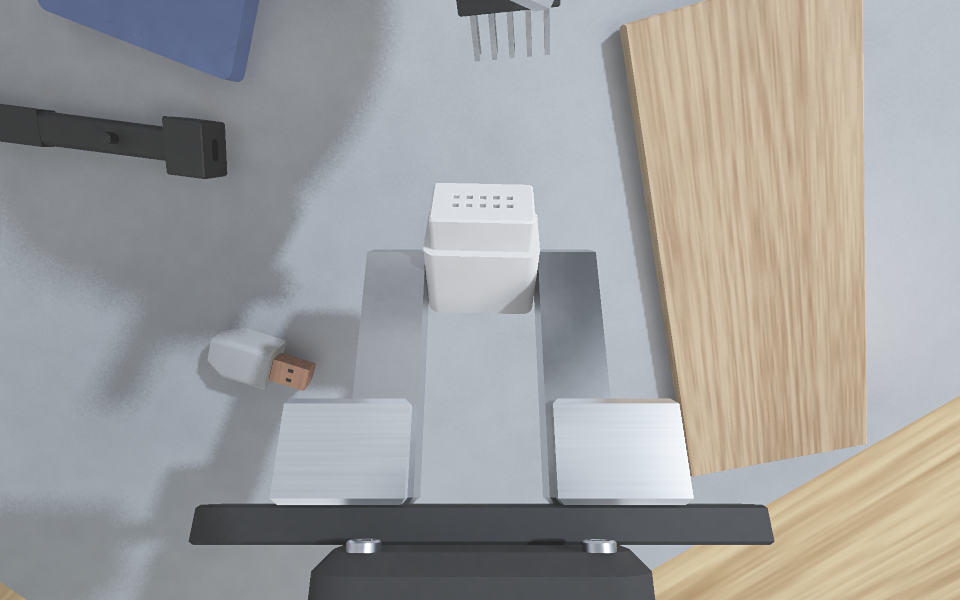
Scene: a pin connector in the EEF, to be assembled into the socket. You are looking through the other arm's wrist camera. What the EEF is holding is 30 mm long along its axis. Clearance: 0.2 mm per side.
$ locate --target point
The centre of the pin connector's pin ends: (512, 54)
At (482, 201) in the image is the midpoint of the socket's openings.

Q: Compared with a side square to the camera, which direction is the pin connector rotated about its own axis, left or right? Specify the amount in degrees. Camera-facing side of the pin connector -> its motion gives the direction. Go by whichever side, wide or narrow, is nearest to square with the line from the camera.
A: Left, 3 degrees
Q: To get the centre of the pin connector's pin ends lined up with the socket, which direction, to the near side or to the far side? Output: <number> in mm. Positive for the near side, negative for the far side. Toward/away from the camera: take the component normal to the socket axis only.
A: 0
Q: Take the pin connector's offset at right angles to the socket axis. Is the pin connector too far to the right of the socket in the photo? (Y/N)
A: Y
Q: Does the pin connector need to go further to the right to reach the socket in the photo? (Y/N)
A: N
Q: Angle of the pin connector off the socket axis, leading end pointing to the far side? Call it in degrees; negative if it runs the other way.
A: -2
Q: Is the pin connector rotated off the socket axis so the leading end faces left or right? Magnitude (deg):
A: Right, 7 degrees
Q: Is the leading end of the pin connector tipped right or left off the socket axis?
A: Right
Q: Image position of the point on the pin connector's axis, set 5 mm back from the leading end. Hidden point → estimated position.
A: (510, 16)
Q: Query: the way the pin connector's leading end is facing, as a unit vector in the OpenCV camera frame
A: [0.11, 0.69, 0.72]
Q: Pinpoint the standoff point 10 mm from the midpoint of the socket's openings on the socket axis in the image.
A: (483, 153)
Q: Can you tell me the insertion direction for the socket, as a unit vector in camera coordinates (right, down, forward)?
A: [-0.01, 0.67, 0.75]
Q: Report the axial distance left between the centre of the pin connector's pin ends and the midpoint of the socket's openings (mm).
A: 26 mm
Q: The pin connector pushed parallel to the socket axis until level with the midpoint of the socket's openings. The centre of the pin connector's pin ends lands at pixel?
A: (504, 200)
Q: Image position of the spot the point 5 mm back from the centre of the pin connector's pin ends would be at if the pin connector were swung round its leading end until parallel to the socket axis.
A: (514, 16)
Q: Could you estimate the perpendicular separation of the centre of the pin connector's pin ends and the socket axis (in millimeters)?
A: 4 mm
